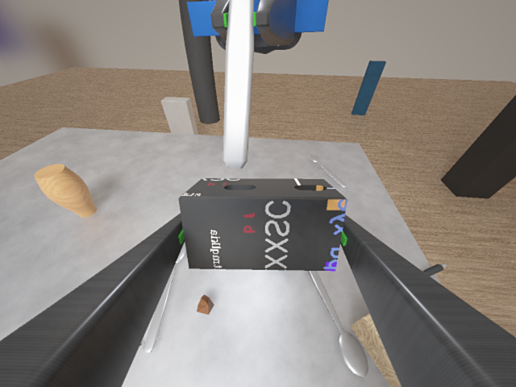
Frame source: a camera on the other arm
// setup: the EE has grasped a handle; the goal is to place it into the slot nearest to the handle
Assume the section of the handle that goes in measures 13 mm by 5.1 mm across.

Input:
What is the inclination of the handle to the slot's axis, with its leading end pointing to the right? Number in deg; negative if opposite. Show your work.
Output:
Leading end at (234, 167)
50 mm back along its center line: (239, 59)
If it were straight, that would be at (230, 56)
The difference has a component of 9.2 px to the right
At about 2.22 px/mm, that's 9.2 / 2.22 = 4.1 mm
Its back end leans asin(4.1 / 50) = 5° that way, so its leading end points to the left
=> -5
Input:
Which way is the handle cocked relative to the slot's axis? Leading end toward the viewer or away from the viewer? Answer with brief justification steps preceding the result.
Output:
If it were straight, the handle would be seen about 79° from end-on
It's seen about 82° from end-on
Its back end leans 82 - 79 = 3° away from the viewer, so its leading end points toward the viewer
=> Toward
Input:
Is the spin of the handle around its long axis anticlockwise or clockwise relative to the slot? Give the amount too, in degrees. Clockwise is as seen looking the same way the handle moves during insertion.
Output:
3 degrees clockwise
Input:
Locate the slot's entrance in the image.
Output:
(240, 187)
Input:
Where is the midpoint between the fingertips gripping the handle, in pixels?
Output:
(239, 20)
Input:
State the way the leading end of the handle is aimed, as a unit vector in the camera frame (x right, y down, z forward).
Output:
[-0.07, 0.96, 0.27]
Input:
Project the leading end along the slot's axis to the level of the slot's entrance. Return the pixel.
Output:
(235, 186)
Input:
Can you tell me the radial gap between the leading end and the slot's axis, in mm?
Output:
2.7
